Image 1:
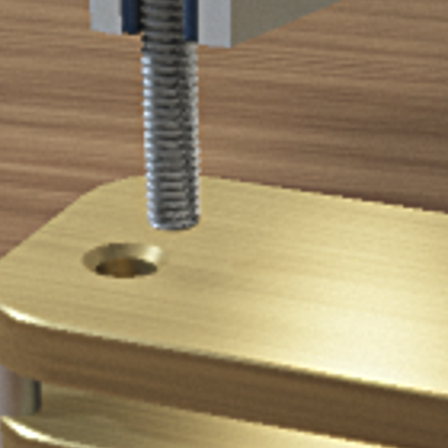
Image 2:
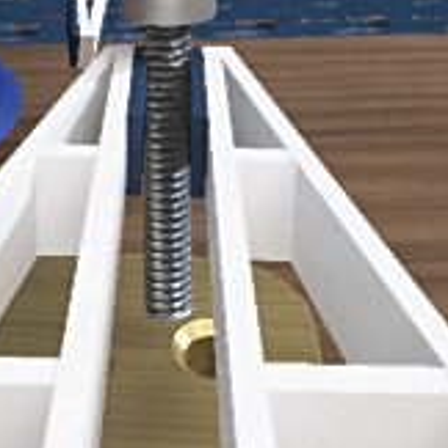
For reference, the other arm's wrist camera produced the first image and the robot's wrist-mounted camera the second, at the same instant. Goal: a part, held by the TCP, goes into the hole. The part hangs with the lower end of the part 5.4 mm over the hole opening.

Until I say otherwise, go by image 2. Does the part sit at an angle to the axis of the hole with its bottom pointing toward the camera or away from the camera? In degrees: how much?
toward, 6°

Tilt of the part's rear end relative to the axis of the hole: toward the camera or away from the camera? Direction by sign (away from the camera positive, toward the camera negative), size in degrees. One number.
6

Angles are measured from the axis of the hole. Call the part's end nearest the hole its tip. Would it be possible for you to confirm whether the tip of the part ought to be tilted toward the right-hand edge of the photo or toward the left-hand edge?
It ought to be tilted toward the left-hand edge.

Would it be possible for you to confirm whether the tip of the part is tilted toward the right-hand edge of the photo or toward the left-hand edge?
It is tilted toward the right-hand edge.

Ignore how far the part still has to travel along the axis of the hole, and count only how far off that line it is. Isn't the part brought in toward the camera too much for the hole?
Yes

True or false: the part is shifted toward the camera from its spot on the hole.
True
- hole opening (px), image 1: (126, 259)
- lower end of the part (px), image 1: (173, 220)
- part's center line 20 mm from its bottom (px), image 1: (169, 52)
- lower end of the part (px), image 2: (168, 309)
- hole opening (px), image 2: (212, 347)
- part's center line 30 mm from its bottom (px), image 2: (167, 67)
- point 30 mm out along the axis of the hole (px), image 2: (219, 119)
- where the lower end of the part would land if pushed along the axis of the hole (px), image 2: (167, 349)
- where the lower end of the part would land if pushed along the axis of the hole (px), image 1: (174, 265)
